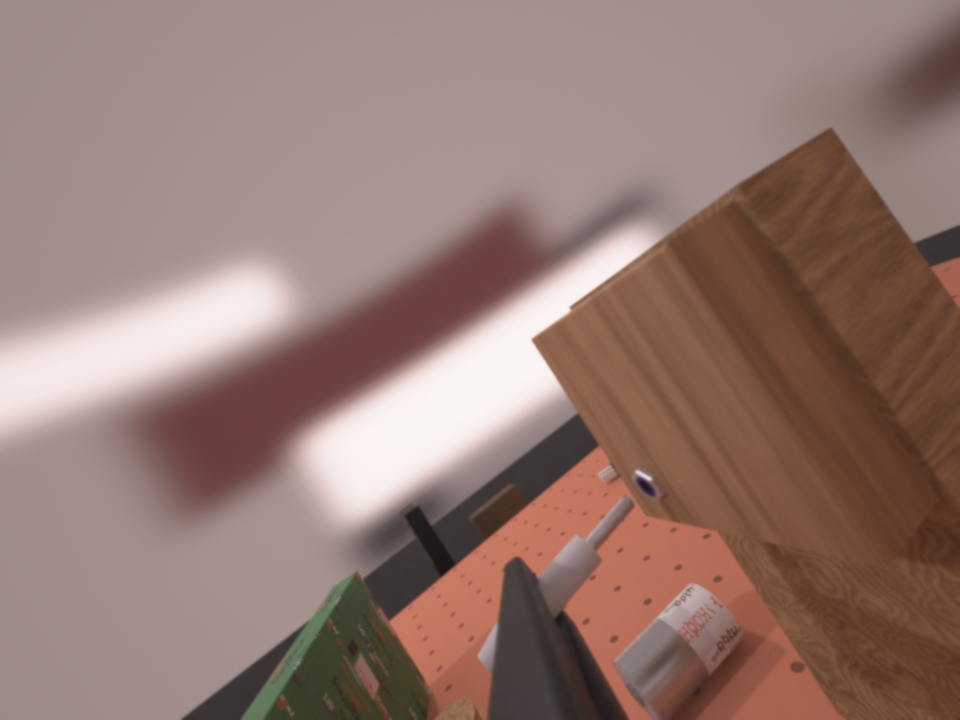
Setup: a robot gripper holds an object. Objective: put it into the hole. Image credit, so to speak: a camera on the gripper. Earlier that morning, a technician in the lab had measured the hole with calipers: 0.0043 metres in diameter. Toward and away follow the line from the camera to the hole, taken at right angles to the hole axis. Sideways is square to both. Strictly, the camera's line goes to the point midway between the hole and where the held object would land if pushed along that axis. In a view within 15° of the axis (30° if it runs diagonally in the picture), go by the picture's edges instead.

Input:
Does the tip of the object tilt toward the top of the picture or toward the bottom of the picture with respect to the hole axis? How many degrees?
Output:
6° up
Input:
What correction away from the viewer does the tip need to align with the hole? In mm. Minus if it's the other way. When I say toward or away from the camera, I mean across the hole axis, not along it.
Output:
-0.6
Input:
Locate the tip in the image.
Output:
[629, 500]
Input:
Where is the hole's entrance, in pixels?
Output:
[645, 486]
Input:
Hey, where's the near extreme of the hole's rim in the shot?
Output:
[648, 484]
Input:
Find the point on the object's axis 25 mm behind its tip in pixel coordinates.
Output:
[570, 568]
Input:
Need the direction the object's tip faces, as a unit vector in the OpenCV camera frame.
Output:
[0.73, -0.60, 0.33]
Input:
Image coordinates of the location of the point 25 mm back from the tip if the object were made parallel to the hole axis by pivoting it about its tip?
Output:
[563, 559]
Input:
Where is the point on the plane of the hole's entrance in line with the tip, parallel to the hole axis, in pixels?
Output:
[644, 487]
